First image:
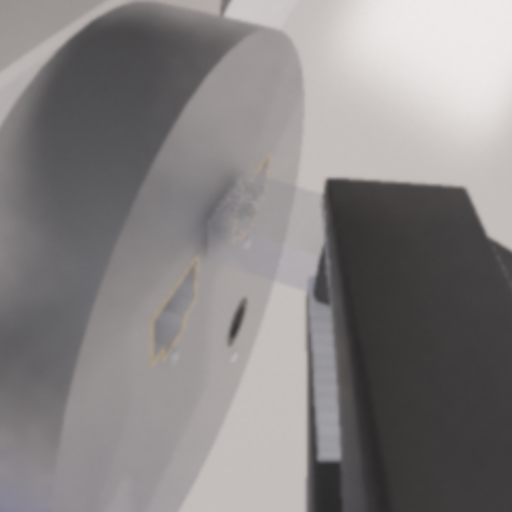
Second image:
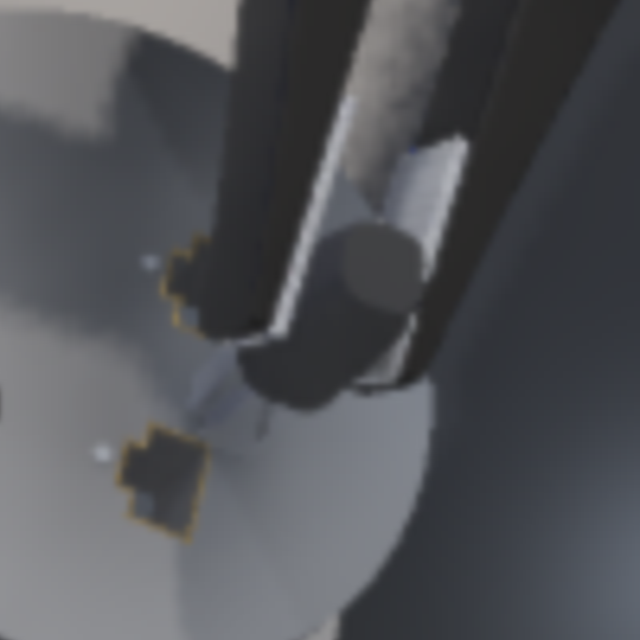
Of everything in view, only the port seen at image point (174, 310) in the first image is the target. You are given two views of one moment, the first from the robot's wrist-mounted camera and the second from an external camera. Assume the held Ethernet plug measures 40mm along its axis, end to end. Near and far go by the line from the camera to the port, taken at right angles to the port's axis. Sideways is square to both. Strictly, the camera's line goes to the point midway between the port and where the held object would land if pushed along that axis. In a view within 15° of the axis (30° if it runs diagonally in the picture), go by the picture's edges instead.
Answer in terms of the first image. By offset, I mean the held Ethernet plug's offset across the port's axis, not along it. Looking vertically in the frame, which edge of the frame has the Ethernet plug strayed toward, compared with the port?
The top edge

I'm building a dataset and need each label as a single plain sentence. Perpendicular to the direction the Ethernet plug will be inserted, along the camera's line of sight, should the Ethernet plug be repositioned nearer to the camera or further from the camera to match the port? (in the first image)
It should be repositioned nearer to the camera.

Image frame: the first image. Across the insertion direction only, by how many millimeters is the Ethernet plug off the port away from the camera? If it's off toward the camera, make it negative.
+7 mm
